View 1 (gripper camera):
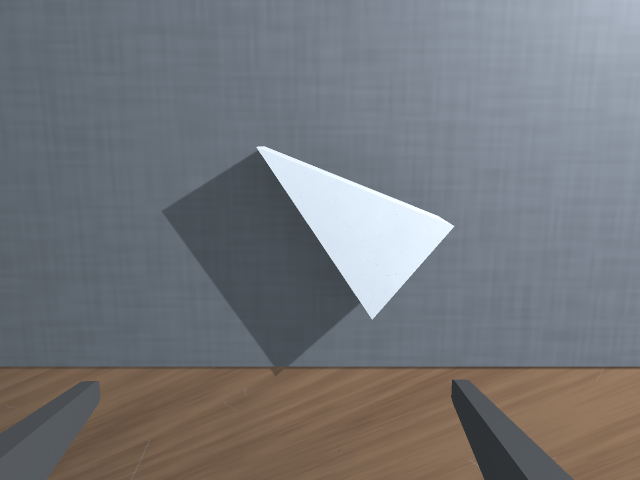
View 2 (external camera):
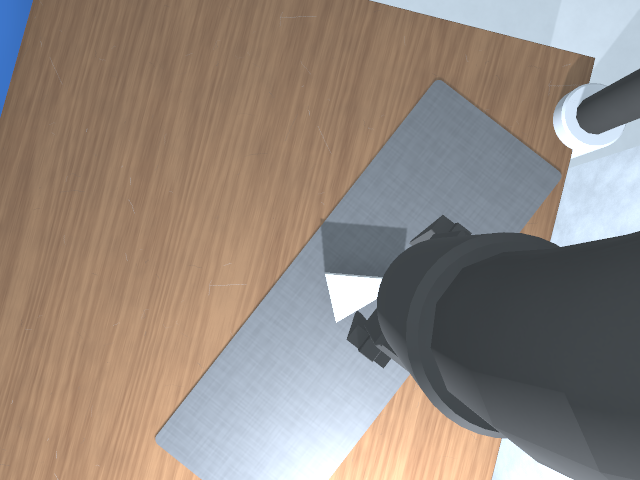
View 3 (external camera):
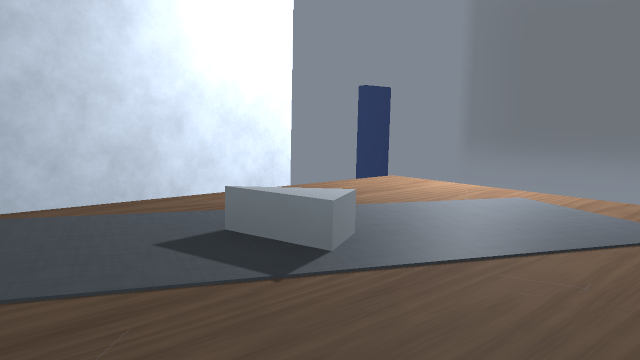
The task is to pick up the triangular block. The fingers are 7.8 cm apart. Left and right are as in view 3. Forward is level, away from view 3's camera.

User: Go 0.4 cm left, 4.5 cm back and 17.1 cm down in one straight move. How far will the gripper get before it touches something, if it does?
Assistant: All the way
